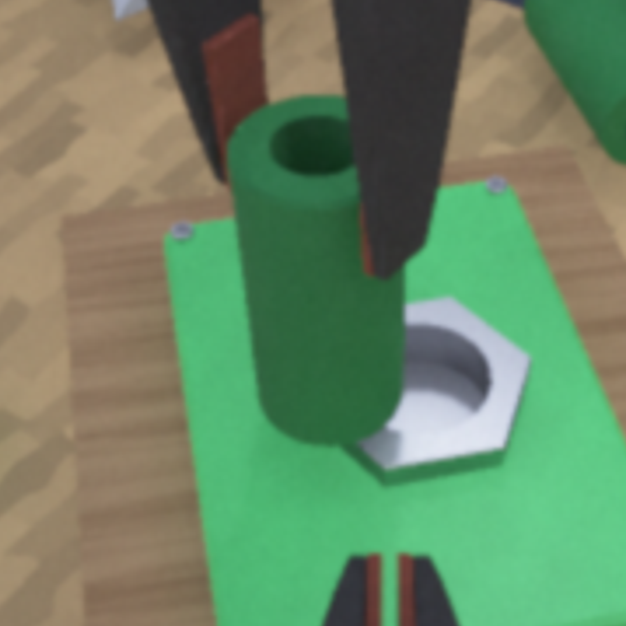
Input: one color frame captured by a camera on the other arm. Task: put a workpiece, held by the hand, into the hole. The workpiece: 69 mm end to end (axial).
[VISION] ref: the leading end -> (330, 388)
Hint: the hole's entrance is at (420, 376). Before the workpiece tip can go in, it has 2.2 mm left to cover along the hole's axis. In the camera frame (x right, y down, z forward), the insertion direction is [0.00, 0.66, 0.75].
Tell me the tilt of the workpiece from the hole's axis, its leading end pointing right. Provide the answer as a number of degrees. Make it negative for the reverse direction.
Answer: 0

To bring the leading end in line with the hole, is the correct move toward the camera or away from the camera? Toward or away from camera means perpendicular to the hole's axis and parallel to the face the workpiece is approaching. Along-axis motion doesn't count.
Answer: Away

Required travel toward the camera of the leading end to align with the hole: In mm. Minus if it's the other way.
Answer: -5
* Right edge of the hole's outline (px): (492, 375)
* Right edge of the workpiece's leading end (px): (404, 387)
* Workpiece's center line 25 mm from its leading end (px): (326, 311)
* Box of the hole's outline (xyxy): [348, 323, 491, 433]
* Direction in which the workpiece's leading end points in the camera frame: [0.00, 0.66, 0.75]
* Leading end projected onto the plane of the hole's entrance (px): (331, 394)
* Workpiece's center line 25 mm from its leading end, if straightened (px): (326, 311)
